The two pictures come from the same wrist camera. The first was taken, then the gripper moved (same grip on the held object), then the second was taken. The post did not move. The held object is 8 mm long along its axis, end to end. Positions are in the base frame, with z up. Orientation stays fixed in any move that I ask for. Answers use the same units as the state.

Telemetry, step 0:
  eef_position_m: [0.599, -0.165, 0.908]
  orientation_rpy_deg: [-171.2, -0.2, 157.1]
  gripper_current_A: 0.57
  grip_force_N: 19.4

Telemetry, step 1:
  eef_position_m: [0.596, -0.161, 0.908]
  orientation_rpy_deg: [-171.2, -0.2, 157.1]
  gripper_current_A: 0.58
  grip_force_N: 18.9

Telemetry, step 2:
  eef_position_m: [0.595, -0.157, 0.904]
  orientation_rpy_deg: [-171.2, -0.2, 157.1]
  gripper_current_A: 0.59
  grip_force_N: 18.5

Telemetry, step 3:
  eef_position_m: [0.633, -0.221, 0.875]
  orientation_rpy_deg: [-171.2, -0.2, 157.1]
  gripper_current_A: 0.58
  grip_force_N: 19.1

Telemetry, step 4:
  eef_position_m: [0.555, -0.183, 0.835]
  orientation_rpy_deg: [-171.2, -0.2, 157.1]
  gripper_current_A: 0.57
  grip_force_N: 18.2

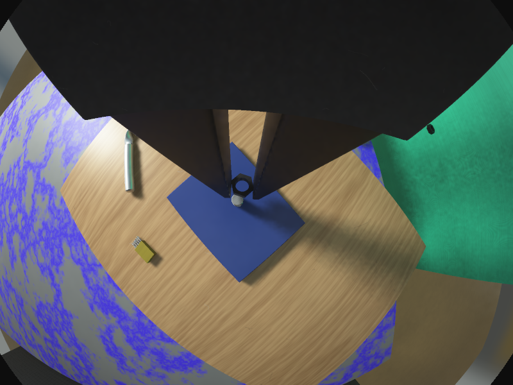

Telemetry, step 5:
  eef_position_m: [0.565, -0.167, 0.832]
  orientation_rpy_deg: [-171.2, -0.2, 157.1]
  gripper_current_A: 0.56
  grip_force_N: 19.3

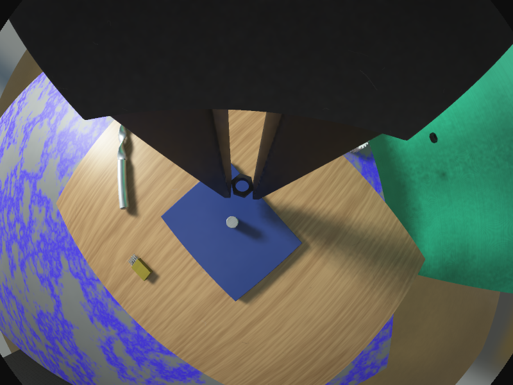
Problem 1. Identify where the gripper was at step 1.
[0.596, -0.161, 0.908]
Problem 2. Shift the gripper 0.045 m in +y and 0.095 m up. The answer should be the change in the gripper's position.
[0.000, 0.045, 0.095]
